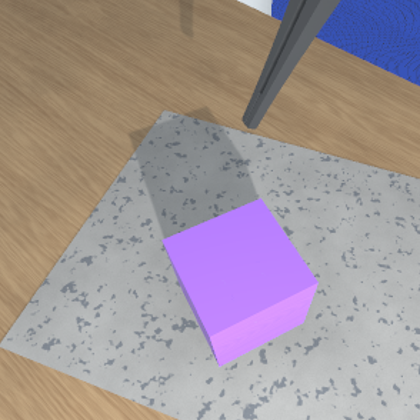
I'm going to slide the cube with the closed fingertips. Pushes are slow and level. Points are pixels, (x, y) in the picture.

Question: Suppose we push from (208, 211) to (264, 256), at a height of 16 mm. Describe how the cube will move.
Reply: It slides, and turns clockwise by about 20° (seen from above).
